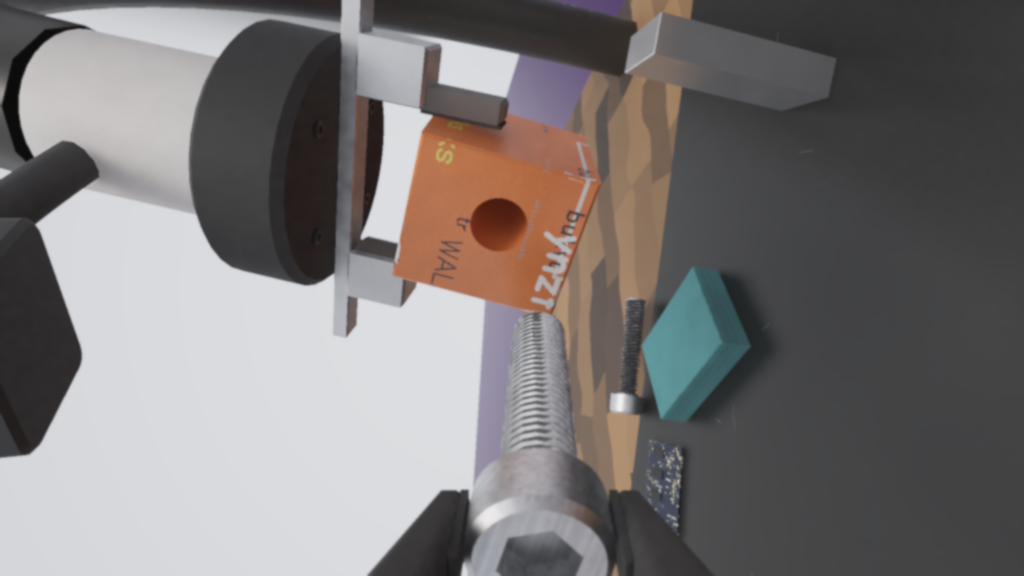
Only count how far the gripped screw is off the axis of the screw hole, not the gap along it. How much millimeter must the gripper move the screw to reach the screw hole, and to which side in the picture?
13.3 mm to the left
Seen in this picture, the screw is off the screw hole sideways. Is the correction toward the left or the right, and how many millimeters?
Toward the left, 13.3 mm
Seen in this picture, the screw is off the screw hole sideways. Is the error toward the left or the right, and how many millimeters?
Toward the right, 13.3 mm
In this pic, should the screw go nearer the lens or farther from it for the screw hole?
Nearer
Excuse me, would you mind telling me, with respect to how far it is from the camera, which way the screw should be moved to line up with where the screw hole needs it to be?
Nearer the camera
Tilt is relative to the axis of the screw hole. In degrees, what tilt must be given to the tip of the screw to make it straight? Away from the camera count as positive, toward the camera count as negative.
-8°
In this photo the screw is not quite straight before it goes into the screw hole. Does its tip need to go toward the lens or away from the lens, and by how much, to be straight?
Toward the lens, 8°
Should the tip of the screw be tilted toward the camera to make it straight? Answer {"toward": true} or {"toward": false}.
{"toward": true}
